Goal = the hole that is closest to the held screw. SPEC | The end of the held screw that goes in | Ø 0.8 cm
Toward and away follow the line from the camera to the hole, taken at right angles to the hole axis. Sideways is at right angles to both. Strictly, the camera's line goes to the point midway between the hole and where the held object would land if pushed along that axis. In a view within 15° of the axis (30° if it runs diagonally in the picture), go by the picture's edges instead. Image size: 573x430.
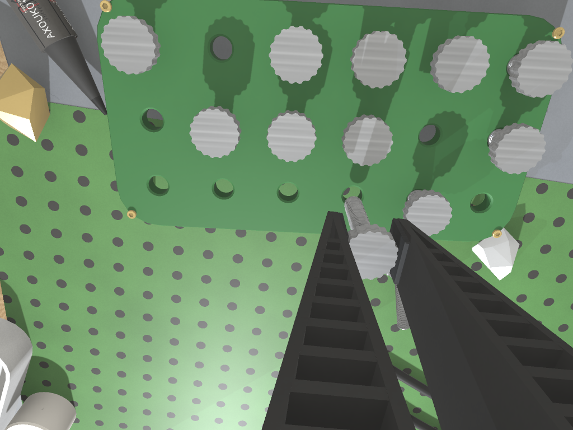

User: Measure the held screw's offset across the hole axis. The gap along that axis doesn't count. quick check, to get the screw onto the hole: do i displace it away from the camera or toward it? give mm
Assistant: toward the camera, 1 mm
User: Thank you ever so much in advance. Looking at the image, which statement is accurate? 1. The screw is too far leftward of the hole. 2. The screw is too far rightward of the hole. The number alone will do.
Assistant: 1
